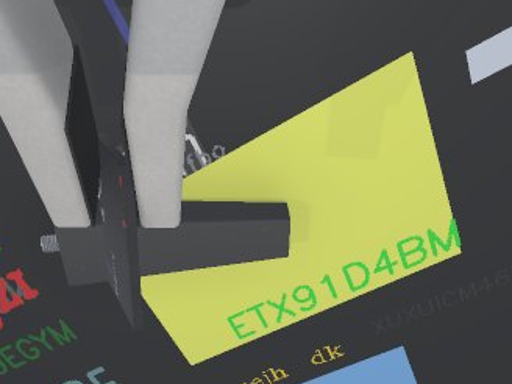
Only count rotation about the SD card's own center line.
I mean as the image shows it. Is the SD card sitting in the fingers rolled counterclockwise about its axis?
Yes
